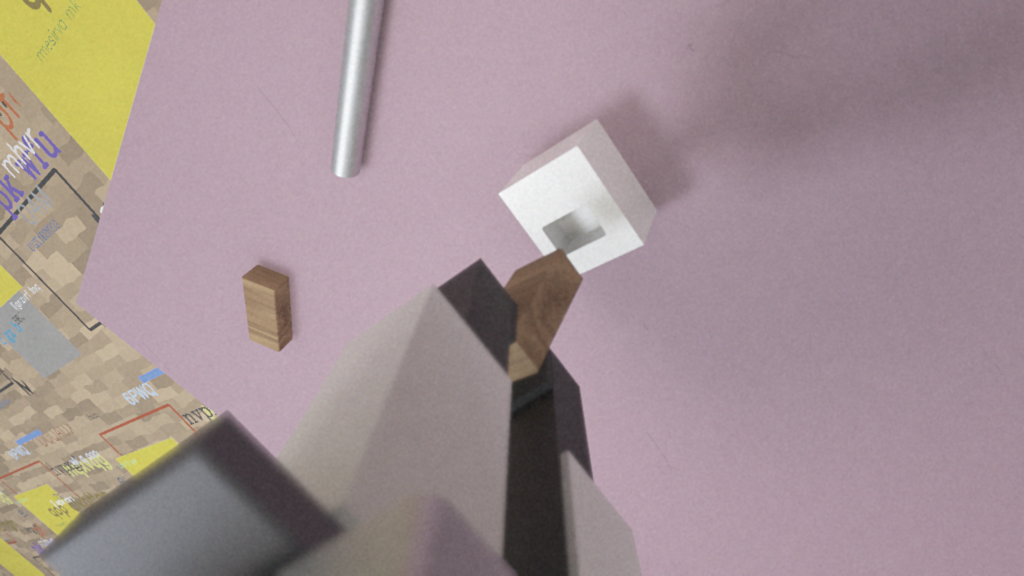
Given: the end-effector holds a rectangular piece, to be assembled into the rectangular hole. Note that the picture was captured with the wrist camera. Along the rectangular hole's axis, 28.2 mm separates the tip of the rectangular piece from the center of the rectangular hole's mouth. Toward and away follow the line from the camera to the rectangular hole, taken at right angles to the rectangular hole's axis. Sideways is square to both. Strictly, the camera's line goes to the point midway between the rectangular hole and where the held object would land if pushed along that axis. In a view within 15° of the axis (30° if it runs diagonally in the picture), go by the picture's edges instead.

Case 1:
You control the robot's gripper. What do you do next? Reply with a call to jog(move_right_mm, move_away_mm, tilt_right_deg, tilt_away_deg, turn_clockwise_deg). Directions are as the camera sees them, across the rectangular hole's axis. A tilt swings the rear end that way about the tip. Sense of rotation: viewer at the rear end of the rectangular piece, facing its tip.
jog(-0.1, 0.1, 0, 0, 0)
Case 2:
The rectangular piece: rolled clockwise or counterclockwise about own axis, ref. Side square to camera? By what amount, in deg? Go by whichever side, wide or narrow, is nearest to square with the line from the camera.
clockwise, 29 deg
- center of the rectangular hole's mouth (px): (573, 231)
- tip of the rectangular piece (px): (548, 275)
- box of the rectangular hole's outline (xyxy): [540, 203, 607, 257]
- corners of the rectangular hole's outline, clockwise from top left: (540, 227), (585, 203), (607, 235), (561, 257)
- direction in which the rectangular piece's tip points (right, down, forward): [0.35, -0.54, 0.77]
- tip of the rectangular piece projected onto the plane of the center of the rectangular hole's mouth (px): (573, 231)
